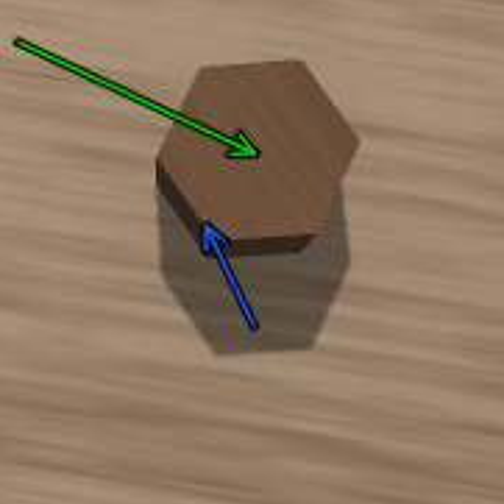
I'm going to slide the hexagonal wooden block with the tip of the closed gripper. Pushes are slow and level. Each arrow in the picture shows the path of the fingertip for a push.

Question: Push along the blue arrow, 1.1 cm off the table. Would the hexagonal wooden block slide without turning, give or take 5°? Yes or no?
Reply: No
